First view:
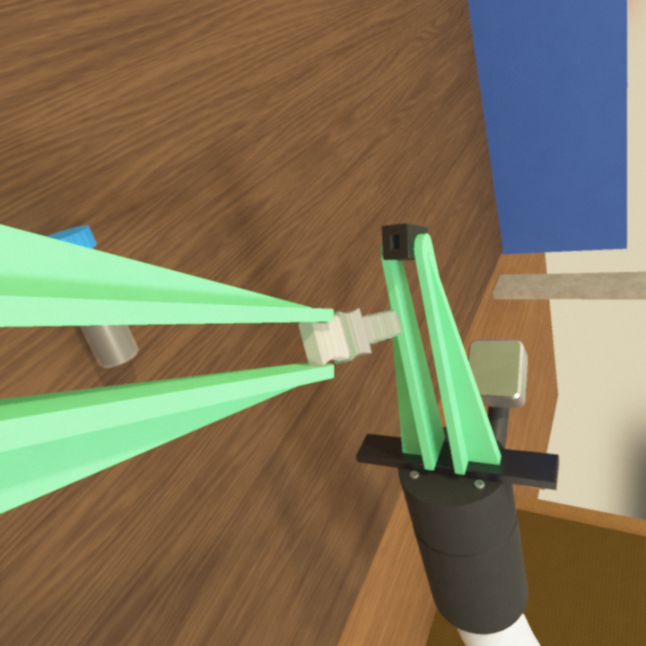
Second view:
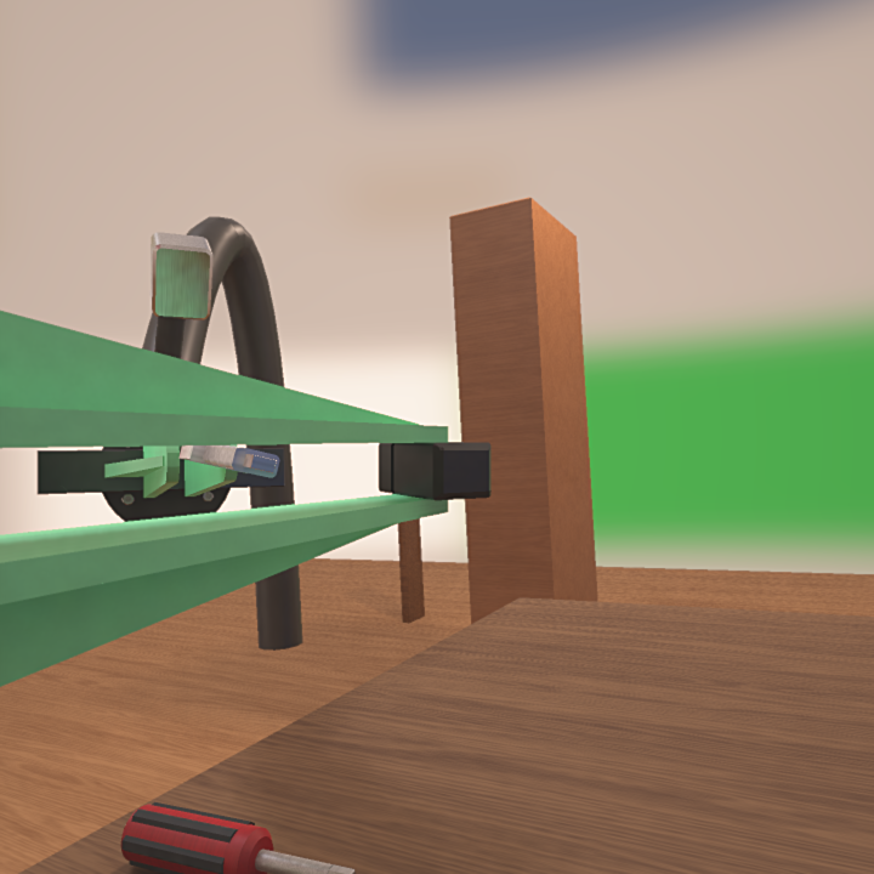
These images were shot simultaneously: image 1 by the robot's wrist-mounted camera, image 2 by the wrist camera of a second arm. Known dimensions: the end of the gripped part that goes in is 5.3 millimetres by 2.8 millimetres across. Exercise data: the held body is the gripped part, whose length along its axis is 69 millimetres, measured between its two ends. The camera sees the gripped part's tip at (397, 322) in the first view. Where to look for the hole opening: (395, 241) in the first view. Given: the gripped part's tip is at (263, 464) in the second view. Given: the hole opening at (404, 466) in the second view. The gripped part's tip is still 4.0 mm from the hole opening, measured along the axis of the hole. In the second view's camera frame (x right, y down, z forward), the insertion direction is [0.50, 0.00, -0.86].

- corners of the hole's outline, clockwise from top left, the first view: (390, 234), (398, 233), (399, 249), (391, 249)
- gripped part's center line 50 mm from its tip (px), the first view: (341, 336)
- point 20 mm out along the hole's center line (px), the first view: (374, 239)
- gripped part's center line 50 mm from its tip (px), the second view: (212, 454)
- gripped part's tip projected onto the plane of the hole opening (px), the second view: (269, 464)
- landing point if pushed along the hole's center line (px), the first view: (400, 321)
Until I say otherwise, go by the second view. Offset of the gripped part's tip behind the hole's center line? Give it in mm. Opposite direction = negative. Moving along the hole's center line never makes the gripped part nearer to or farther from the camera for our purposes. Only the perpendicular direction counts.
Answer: -32.0
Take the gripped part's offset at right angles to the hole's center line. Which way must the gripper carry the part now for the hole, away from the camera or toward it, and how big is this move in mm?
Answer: Away from the camera, 32.0 mm.
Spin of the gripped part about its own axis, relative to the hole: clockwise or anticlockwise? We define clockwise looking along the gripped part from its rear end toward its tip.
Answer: anticlockwise
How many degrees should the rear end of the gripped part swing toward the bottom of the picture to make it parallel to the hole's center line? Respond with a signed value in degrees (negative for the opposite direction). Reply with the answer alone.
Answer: 1
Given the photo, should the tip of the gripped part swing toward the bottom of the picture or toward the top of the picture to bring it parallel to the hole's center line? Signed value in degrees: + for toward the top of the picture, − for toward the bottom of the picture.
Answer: 1
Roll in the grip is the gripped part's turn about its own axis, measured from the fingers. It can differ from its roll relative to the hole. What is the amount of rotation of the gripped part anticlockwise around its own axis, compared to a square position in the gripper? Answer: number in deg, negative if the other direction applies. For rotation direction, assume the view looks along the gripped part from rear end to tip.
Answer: 14
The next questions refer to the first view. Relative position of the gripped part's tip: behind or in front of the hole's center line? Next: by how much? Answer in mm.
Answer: in front, 0.3 mm
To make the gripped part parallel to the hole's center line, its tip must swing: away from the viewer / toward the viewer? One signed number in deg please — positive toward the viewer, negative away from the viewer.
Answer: 1
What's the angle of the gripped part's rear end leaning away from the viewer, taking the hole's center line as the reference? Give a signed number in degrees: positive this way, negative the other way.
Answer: -1
